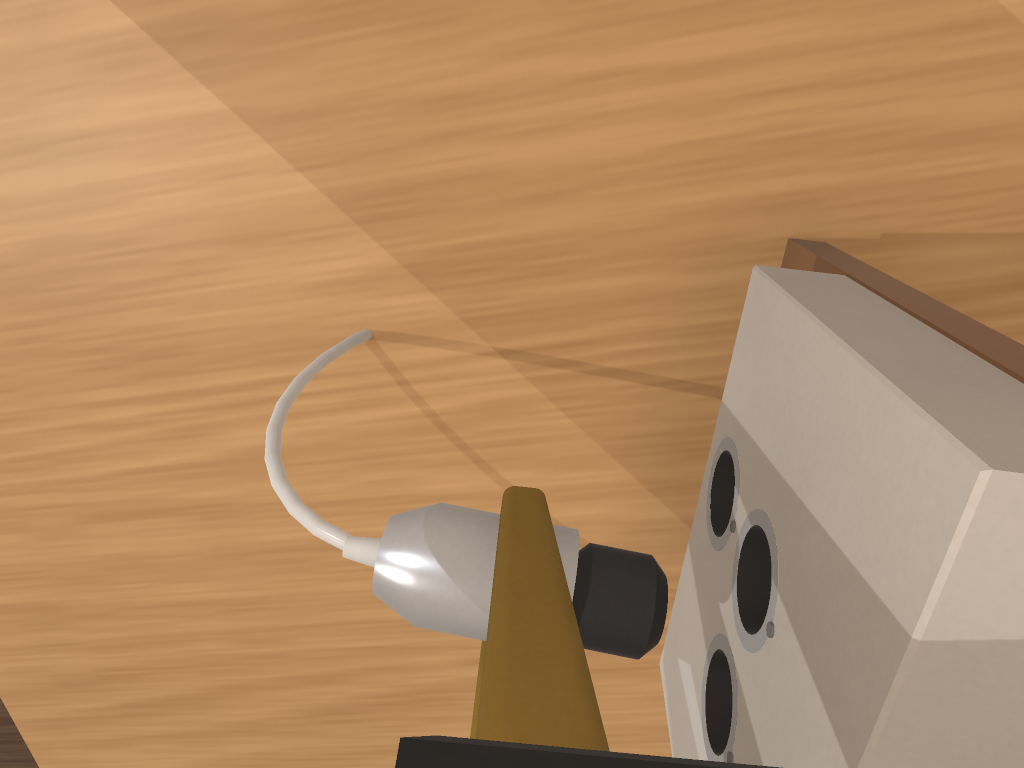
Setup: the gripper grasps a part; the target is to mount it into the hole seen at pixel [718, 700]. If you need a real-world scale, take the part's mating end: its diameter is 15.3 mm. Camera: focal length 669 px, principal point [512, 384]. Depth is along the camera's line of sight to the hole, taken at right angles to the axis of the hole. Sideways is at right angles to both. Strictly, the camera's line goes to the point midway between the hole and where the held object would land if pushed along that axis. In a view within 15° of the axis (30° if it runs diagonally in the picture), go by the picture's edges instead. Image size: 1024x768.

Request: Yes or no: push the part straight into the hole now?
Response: No. Tilt the part's tail end 3° toward the bottom of the picture and 2° to the far side, pivoting on its leading end. Move the part 12.0 mm toward the bottom of the picture and 11.3 mm to the far side. Then slide it straight in.
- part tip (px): [658, 608]
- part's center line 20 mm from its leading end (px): [528, 582]
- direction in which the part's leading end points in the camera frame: [0.98, 0.19, -0.03]
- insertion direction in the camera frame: [0.99, 0.13, -0.06]
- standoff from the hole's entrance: 12.5 mm
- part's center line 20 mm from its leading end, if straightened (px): [527, 589]
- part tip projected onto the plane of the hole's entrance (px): [741, 621]
